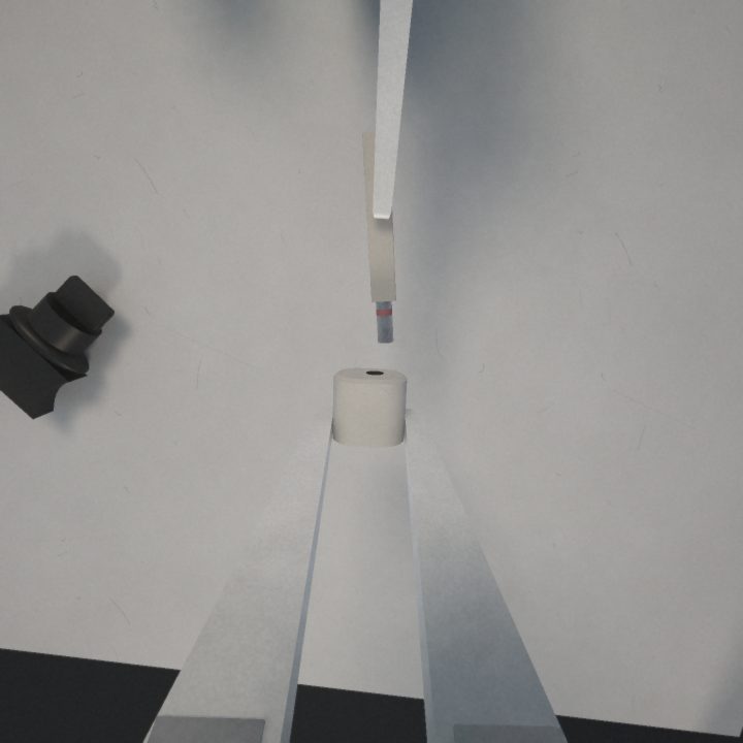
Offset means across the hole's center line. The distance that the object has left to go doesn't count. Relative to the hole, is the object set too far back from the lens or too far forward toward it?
Too far back from the lens, 18.2 mm.
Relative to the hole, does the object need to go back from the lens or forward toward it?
Forward toward the lens, 18.2 mm.
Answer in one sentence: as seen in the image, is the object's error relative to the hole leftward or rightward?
Its error is rightward.
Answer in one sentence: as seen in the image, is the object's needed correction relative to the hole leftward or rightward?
Its needed correction is leftward.
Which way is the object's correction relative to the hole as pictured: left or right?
Left
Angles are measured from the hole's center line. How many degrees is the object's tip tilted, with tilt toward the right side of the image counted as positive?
5°
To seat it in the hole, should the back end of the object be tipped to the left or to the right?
right
